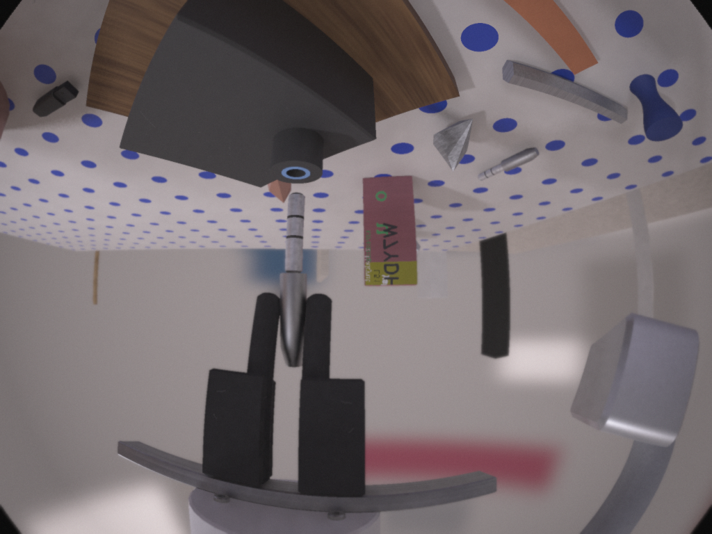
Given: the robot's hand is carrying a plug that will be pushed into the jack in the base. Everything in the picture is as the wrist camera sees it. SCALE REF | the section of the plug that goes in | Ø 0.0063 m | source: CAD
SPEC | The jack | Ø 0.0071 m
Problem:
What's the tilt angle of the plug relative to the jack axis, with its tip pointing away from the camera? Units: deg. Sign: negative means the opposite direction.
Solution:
-1
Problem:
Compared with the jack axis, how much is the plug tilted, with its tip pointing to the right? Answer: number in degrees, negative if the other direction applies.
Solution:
1
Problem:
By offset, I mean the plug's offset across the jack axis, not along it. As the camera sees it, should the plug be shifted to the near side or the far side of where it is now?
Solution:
the near side
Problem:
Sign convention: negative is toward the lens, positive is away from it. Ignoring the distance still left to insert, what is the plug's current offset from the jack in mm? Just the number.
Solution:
8.3
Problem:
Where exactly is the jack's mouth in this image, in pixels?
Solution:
[295, 173]
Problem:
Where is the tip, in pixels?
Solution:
[296, 194]
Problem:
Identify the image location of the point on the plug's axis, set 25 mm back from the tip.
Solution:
[293, 259]
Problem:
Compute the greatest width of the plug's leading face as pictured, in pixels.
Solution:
12 px
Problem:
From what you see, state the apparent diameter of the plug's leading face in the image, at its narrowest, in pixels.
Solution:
4 px
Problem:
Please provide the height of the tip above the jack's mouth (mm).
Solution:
5.0 mm
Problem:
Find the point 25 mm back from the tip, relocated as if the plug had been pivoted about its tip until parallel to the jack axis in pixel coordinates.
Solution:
[294, 259]
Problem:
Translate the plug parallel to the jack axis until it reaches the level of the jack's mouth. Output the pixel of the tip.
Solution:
[297, 182]
